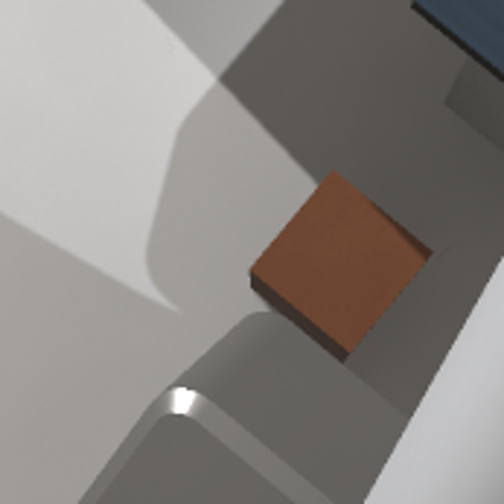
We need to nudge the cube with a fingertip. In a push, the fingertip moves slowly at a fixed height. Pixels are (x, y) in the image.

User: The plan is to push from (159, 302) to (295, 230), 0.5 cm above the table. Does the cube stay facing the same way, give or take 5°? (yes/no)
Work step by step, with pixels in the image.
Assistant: In the image, it goes mostly right.
The center of mass is at (337, 271). Projected to the push's height, it's at (335, 277).
The push's line passes above the center of mass.
Pushing right, above the center of mass, turns it clockwise.
Answer: no
